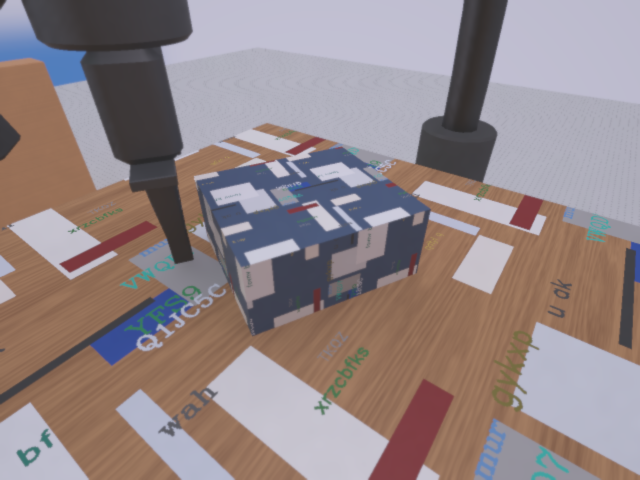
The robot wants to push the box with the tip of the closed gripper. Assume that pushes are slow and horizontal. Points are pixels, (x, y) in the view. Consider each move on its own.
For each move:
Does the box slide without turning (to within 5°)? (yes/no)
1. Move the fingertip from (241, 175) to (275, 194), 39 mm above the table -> yes
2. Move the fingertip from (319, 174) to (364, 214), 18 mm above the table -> no
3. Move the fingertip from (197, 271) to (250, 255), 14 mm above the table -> yes
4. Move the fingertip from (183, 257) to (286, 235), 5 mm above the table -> no
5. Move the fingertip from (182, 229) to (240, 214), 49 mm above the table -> yes
